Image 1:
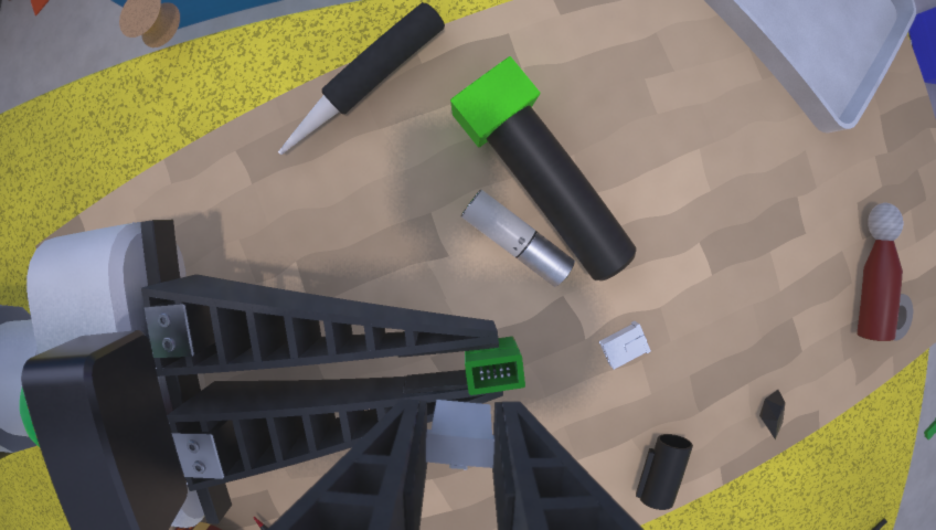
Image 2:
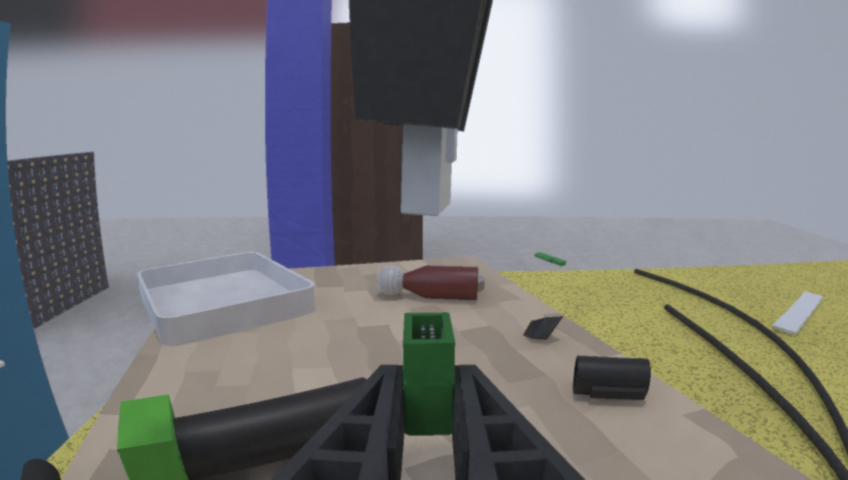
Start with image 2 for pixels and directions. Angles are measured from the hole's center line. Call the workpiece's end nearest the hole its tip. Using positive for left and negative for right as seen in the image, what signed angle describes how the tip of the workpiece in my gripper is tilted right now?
1.9°
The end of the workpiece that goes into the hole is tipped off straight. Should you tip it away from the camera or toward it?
toward
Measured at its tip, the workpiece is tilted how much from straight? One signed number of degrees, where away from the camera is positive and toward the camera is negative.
+1.8°
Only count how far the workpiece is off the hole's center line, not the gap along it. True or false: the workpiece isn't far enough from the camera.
True
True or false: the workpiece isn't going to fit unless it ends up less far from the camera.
False
